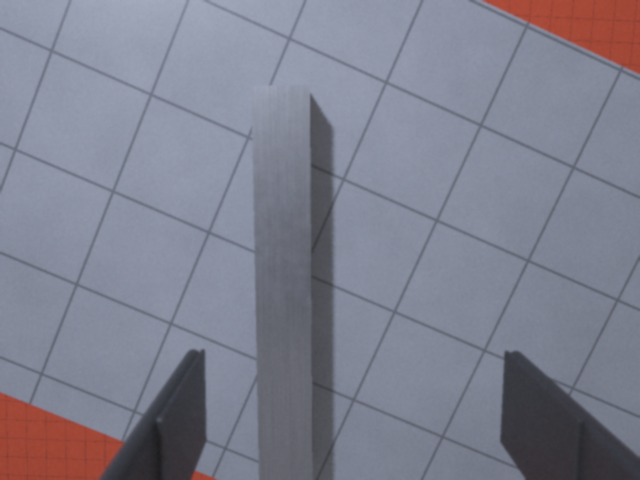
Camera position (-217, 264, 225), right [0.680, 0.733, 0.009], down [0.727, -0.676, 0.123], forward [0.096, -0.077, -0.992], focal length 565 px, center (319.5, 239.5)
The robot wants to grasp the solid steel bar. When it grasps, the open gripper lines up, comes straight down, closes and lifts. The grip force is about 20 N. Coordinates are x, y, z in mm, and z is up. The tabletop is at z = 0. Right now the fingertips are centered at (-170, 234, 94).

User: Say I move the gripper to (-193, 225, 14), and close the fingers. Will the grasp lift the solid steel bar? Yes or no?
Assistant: Yes

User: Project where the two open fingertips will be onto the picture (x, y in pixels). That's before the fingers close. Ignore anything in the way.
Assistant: (187, 286) and (376, 287)

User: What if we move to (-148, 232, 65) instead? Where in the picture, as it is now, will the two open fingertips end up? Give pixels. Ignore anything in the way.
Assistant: (270, 414) and (512, 415)
